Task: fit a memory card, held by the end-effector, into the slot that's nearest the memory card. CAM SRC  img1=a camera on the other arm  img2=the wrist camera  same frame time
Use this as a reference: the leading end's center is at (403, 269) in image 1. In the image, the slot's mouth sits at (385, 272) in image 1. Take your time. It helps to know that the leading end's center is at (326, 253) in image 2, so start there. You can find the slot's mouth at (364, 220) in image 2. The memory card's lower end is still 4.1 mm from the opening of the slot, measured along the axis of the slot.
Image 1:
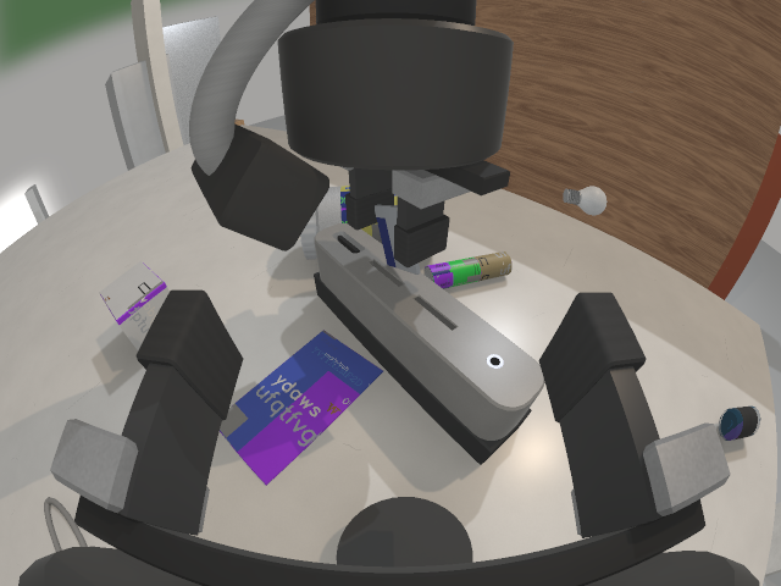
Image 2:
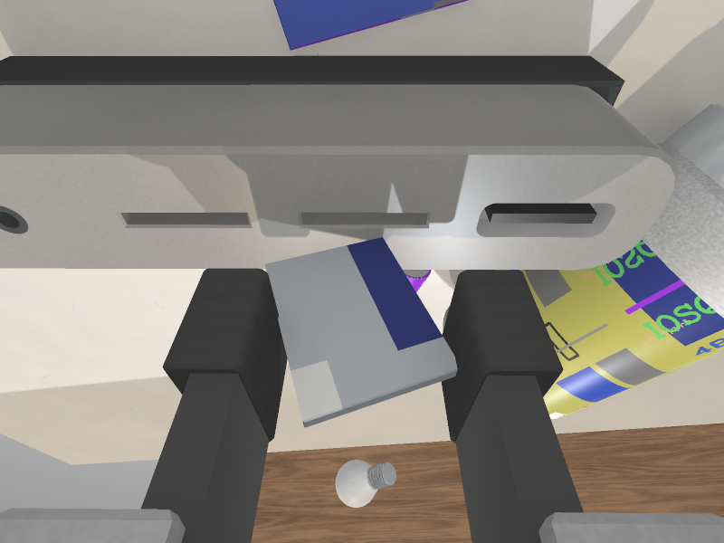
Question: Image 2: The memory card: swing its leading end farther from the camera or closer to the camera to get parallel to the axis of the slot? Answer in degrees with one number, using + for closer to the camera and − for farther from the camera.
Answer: 2
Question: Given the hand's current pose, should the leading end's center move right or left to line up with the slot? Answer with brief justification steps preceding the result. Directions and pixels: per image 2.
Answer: Leading end at (326, 253), slot at (364, 220)
Gap along the axis ≈ 4.1 mm
Pushed straight in, it lands at (327, 239)
Its miss has a component of 35.5 px left
Scale that way ≈ 4.96 px/mm
Offset = 35.5 / 4.96 = 7.2 mm
Final answer: Right
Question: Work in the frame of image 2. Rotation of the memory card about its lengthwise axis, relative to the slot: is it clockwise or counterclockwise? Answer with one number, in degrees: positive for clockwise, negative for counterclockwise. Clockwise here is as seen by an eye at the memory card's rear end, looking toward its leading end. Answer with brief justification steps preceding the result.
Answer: Across its leading end, its midline runs from (265, 267) to (382, 240)
Matched to the slot, that would run from (265, 267) to (382, 240)
So it's rolled about 0°
Final answer: 0
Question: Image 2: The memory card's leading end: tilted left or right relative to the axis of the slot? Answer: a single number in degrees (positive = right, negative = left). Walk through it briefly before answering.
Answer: Leading end at (326, 253)
30 mm back along its center line: (381, 385)
If it were straight, that would be at (310, 396)
The difference has a component of 70.4 px right
At about 6.95 px/mm, that's 70.4 / 6.95 = 10.1 mm
Its rear end leans asin(10.1 / 30) = 20° that way, so its leading end points left
Final answer: -20
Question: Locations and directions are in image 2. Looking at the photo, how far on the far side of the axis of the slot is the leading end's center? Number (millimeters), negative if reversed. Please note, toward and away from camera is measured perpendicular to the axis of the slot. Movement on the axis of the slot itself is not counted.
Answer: 5.6
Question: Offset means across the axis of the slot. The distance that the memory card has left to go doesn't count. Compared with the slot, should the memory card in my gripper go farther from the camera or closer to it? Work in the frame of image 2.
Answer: It should go closer to the camera.
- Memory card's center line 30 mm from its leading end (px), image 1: (390, 210)
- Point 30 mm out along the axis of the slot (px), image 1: (385, 220)
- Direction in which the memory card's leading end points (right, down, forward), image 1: [0.21, 0.87, 0.44]
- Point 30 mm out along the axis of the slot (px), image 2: (363, 352)
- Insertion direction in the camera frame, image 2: [0.01, -0.71, 0.70]
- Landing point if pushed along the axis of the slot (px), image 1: (402, 275)
